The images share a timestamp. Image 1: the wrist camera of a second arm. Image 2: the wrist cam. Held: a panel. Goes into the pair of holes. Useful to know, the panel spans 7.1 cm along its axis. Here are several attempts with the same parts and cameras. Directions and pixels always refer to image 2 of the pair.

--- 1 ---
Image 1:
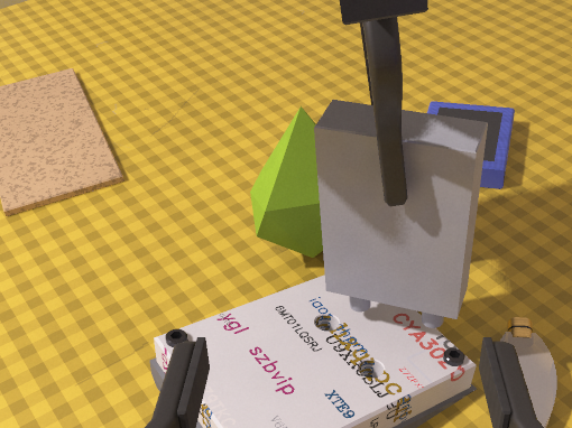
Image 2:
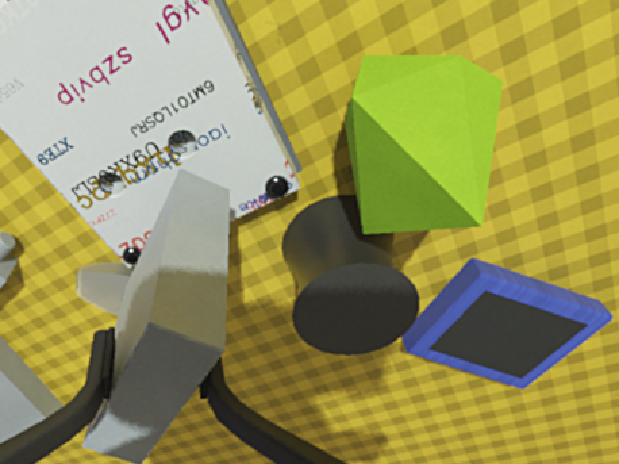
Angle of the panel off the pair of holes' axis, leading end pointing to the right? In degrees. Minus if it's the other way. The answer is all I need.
4.8
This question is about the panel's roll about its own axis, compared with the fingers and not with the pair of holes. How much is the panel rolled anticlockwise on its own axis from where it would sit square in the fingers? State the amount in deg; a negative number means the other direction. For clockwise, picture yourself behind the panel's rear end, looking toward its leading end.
-21.4
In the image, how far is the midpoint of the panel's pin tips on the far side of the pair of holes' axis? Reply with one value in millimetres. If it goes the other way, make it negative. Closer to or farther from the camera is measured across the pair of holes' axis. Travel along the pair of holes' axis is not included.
15.2
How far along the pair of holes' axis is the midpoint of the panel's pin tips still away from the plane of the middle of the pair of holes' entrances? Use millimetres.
5.7 mm

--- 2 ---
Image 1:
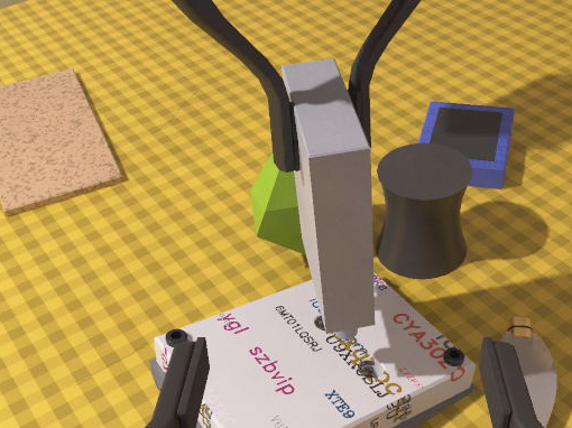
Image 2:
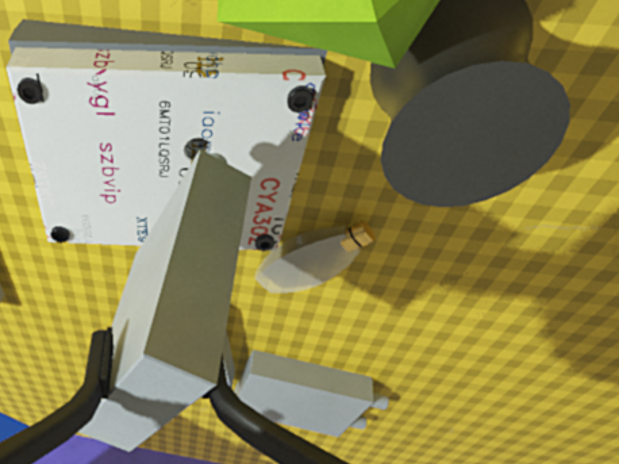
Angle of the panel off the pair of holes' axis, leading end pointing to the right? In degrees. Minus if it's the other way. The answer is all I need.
9.2
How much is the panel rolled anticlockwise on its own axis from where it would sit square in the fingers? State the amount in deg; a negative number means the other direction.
-23.6
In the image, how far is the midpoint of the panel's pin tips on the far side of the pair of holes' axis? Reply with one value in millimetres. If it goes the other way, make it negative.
-6.7
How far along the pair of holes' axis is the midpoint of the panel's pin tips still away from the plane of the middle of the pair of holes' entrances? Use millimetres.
12.9 mm
